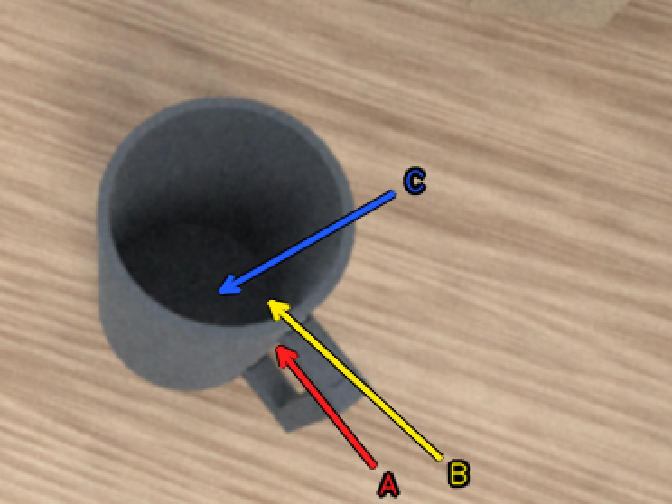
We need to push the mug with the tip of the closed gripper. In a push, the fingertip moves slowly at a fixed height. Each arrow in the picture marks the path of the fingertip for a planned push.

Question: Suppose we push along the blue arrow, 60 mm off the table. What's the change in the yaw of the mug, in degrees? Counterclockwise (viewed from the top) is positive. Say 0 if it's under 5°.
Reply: -21
